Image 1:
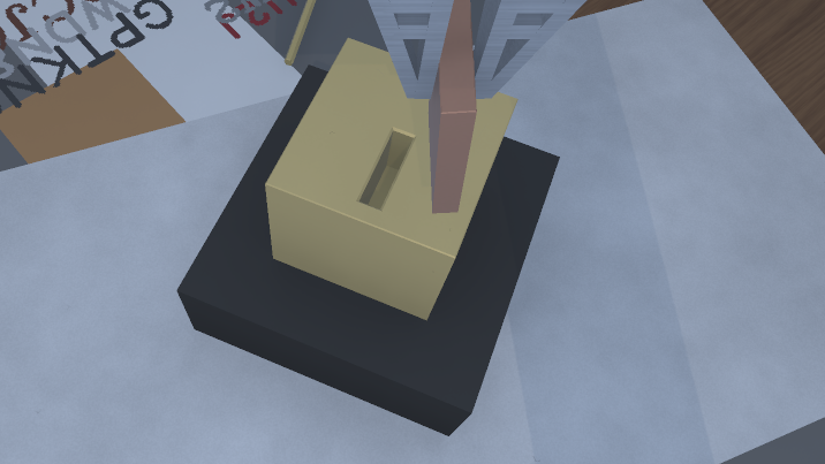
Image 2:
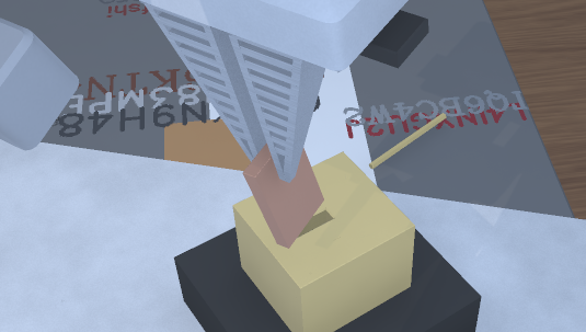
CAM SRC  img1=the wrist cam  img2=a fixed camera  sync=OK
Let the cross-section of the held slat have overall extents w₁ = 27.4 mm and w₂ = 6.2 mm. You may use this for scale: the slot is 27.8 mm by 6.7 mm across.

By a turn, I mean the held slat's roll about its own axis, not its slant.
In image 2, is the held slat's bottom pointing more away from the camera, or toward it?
Away
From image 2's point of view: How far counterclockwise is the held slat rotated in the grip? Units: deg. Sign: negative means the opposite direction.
0
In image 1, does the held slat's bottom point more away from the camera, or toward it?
Away
